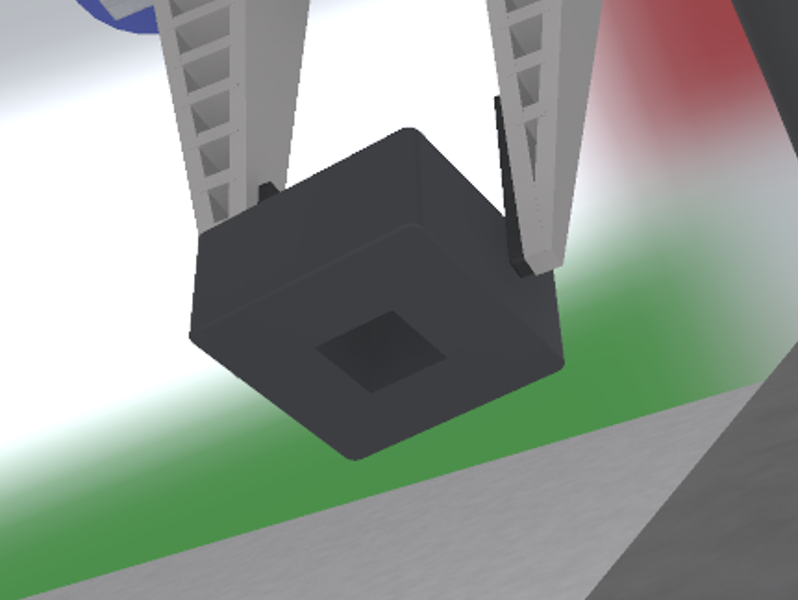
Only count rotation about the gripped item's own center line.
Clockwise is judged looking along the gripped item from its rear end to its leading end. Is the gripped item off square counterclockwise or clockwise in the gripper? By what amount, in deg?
clockwise, 9°
